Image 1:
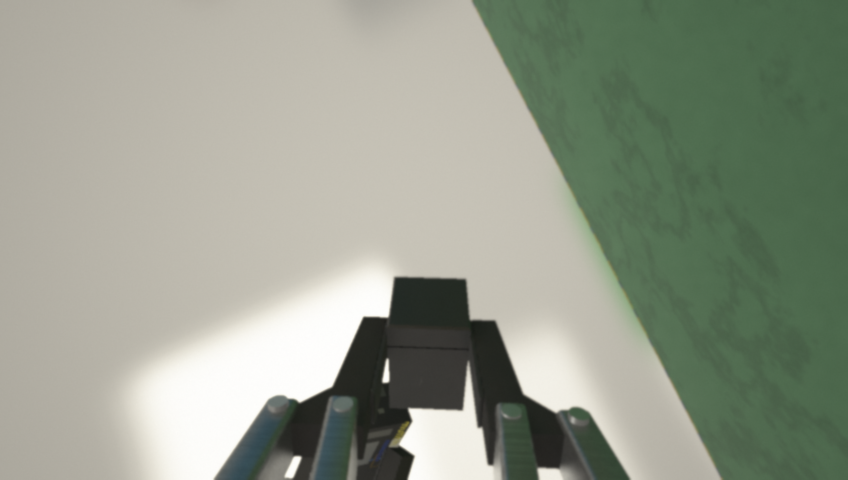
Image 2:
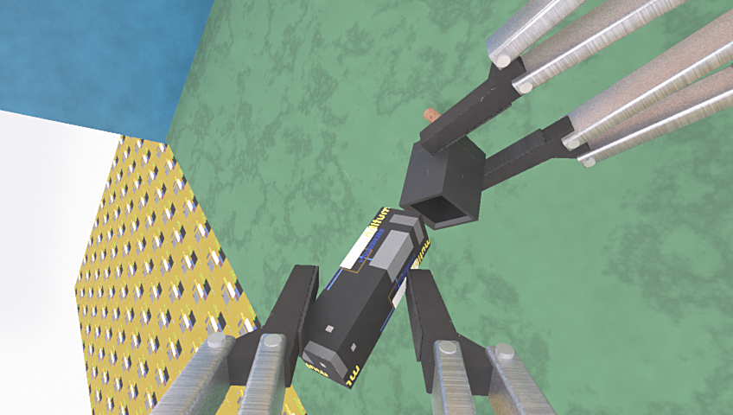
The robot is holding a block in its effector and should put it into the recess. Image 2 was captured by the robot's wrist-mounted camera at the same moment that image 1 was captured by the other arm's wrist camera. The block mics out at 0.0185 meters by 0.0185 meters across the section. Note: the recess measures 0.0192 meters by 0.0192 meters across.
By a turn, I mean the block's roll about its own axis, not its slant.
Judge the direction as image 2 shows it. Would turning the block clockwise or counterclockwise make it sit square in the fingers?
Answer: clockwise

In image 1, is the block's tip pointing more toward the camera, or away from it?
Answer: toward
